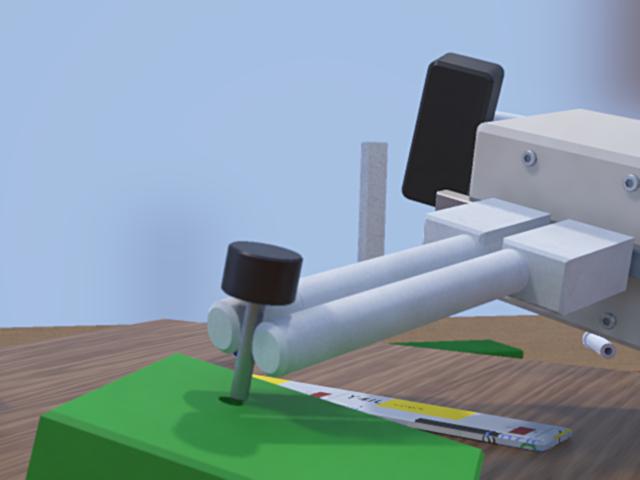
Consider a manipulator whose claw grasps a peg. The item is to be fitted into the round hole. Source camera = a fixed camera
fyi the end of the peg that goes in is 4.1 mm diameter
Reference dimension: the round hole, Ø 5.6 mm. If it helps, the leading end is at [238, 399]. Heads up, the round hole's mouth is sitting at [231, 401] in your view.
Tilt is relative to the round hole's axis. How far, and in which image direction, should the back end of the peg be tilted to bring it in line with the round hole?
4° to the right

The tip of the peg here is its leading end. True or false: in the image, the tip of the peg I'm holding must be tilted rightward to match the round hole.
False

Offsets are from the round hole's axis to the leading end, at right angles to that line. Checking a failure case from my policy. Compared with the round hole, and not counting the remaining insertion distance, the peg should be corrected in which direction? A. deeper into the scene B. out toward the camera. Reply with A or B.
B

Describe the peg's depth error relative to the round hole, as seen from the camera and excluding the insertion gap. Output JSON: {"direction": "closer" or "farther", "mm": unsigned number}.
{"direction": "farther", "mm": 2}

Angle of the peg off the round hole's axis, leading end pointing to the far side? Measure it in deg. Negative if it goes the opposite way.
3

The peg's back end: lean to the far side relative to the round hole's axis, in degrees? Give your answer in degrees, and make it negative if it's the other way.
-3

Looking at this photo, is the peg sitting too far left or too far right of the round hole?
It's sitting too far right.

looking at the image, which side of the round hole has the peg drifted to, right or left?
right

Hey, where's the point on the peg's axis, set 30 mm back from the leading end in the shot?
[263, 264]

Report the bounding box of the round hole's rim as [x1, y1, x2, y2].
[218, 396, 243, 406]

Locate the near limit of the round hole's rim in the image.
[230, 404]

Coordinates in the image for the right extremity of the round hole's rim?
[243, 404]

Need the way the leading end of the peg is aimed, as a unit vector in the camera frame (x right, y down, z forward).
[-0.19, 0.97, 0.16]

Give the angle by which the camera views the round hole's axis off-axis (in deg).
74 degrees

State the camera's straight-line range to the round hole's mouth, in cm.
21.6 cm

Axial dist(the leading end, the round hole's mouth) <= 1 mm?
yes

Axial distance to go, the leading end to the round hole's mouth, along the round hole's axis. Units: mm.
0 mm

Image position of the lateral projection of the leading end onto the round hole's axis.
[231, 400]

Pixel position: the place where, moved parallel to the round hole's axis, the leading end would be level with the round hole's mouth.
[238, 400]
